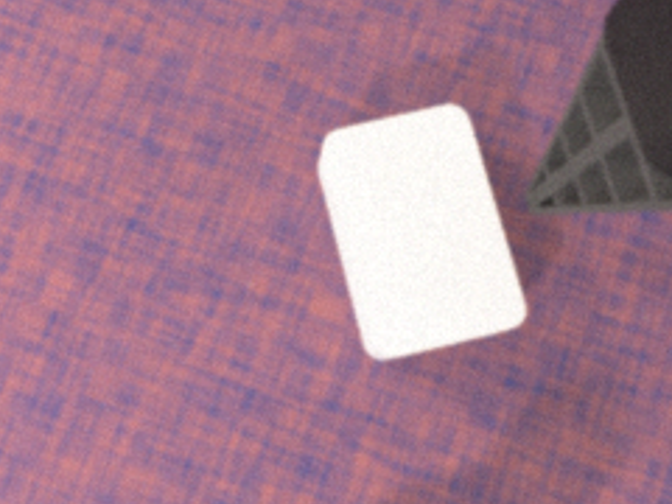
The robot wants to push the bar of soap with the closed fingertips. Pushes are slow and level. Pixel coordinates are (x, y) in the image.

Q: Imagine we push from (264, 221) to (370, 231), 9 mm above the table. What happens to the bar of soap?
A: It slides along with almost no turn.
